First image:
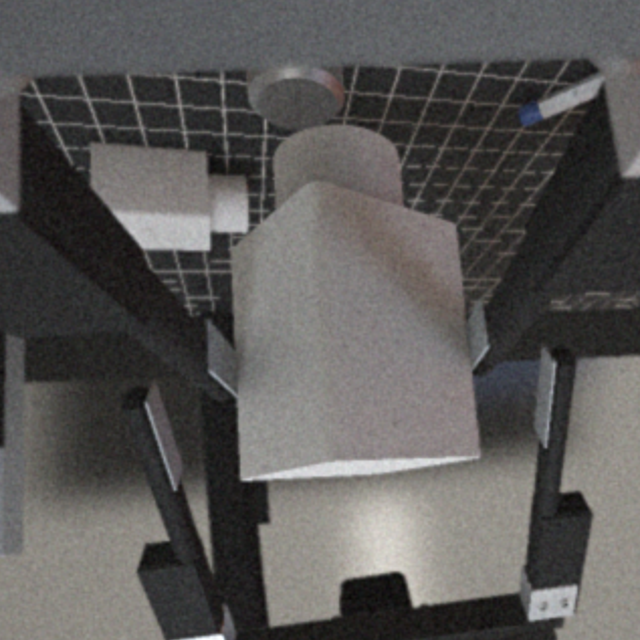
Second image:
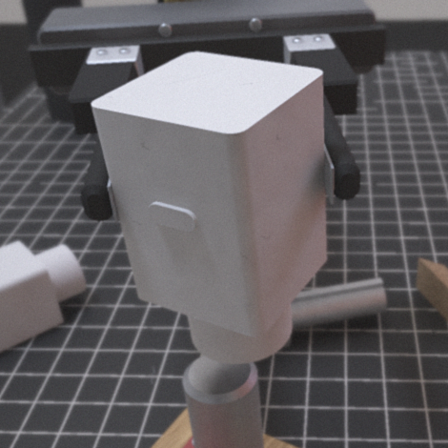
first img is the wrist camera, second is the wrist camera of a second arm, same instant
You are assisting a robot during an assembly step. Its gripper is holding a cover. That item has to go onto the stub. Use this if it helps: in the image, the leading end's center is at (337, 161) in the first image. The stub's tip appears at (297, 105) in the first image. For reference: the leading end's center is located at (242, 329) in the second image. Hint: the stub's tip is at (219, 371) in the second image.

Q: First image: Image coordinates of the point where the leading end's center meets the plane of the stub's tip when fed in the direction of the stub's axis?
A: (331, 103)

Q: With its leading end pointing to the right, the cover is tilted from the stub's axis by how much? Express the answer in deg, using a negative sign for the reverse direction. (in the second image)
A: 1

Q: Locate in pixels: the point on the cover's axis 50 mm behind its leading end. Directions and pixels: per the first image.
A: (352, 362)

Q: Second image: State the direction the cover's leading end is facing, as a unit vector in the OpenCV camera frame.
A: [0.04, 0.80, 0.60]

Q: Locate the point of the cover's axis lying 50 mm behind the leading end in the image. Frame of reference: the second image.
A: (223, 180)

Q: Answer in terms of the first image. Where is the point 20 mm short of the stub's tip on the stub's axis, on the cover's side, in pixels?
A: (304, 180)

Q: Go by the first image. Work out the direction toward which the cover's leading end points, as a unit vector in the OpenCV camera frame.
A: [-0.09, -0.98, 0.16]

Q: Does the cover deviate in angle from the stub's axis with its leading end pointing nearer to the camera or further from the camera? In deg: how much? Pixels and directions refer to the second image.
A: Further, 1 degree

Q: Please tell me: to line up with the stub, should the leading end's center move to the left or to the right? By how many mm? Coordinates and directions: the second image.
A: Left, 8.3 mm

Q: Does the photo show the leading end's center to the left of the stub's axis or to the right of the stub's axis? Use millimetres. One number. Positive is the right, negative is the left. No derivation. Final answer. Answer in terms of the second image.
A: 8.3

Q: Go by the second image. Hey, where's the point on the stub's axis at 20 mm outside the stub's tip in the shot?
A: (212, 322)

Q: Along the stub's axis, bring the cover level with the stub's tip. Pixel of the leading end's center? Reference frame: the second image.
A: (246, 367)
